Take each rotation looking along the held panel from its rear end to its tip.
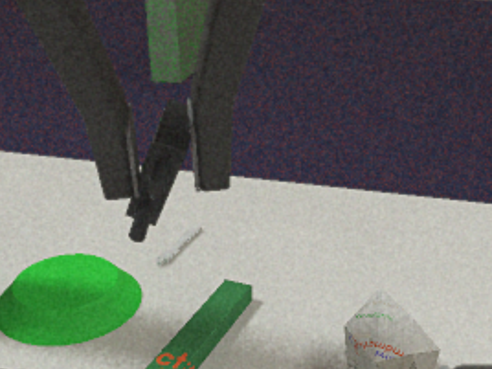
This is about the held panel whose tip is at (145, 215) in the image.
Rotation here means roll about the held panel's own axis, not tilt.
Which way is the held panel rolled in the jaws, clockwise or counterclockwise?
Counterclockwise
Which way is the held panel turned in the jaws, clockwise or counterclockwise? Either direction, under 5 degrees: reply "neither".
Counterclockwise
